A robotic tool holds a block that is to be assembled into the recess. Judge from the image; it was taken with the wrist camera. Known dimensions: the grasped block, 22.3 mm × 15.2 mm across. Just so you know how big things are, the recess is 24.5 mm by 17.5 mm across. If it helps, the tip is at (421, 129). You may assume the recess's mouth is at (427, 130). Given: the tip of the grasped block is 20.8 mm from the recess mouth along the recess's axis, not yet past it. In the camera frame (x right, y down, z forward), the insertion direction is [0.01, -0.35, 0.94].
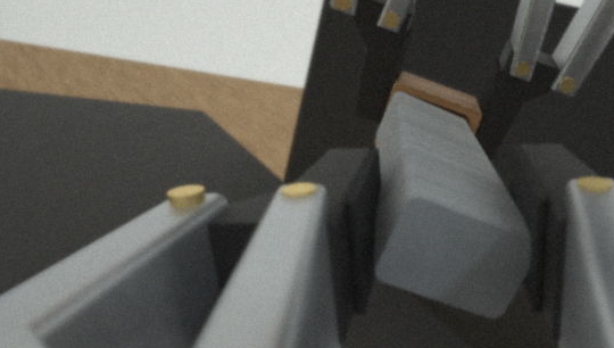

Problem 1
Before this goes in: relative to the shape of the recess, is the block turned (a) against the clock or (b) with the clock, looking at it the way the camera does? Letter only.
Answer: b
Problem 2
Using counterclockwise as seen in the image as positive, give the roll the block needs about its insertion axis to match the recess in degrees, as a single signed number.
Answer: 5
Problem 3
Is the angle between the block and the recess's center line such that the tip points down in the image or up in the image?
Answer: Up
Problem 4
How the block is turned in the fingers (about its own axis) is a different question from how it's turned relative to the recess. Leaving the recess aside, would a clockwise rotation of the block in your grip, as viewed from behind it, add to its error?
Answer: Yes
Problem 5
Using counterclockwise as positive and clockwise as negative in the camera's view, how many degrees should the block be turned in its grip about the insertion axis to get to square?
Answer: +26°
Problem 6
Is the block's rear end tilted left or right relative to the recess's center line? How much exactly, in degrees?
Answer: 6 degrees right
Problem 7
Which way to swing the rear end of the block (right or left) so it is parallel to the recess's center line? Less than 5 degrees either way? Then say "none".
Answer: Left
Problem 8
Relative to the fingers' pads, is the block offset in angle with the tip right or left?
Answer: Left
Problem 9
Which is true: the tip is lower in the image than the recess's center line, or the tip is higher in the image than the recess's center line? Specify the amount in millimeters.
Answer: 4.8 mm higher
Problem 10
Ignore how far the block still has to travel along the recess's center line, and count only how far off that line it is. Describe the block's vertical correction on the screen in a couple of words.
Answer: Move it down
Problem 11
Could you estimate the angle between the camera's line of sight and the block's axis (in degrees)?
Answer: 16
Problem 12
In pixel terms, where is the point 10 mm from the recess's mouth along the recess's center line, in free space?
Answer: (426, 137)
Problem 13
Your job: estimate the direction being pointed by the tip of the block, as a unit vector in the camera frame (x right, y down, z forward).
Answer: [-0.10, -0.39, 0.91]
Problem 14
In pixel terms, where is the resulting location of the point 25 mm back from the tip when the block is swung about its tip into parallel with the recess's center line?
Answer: (417, 153)
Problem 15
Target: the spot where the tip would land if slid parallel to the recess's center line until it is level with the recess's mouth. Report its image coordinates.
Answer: (423, 115)
